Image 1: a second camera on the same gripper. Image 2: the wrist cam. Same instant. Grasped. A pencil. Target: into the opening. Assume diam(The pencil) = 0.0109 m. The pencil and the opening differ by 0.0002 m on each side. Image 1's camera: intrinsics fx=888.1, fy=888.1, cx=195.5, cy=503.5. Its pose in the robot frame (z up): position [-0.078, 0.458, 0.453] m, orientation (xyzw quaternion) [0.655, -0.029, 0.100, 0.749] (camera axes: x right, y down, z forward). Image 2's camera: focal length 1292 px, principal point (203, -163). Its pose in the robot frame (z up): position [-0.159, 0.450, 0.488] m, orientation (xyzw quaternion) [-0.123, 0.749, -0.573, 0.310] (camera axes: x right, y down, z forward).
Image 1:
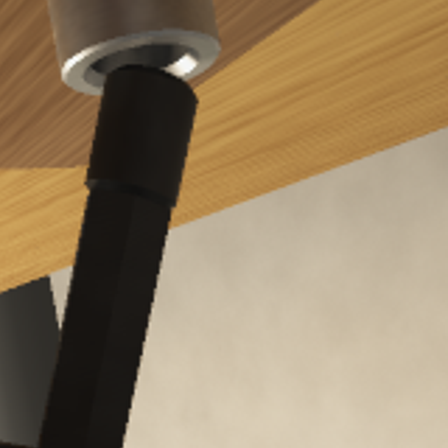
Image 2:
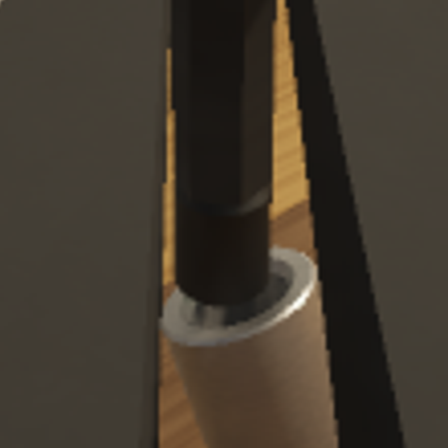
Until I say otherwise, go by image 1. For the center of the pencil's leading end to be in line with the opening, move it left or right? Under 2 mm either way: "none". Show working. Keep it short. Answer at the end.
Leading end at (153, 81), opening at (141, 67)
Gap along the axis ≈ 1.8 mm
Pushed straight in, it lands at (150, 64)
Its miss has a component of 9.5 px right
Scale that way ≈ 8.75 px/mm
Offset = 9.5 / 8.75 = 1.1 mm
Answer: none
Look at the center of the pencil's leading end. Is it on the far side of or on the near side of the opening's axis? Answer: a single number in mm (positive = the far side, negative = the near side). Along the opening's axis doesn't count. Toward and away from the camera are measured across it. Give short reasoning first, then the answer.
Image 1: leading end at (153, 81), opening at (141, 67)
Image 2: leading end at (221, 279), opening at (236, 291)
Let g be the gap along the axis, d the offset away from image 1's camera, and s the offset to the right in image 1
s ≈ 1.1 mm
In image 1 it looks 1.6 mm out along the axis: 0.95 g + 0.31 d = 1.6
In image 2 it looks -1.1 mm across the axis (right is positive): 0.6 d - 0.8 s = -1.1
Solving: g = 1.8 mm, d = -0.4 mm
Answer: -0.4
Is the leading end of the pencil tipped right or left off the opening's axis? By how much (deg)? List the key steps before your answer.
Leading end at (153, 81)
30 mm back along its center line: (101, 341)
If it were straight, that would be at (199, 343)
The difference has a component of 95.8 px left
At about 8.43 px/mm, that's 95.8 / 8.43 = 11.4 mm
Its back end leans asin(11.4 / 30) = 22° that way, so its leading end points right
Answer: Right, 22°
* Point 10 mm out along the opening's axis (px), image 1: (157, 157)
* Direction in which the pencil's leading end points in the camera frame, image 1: [0.21, -0.97, -0.10]
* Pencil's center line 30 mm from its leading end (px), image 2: (223, 46)
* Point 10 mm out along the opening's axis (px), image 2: (207, 212)
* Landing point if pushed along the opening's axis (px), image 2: (226, 294)
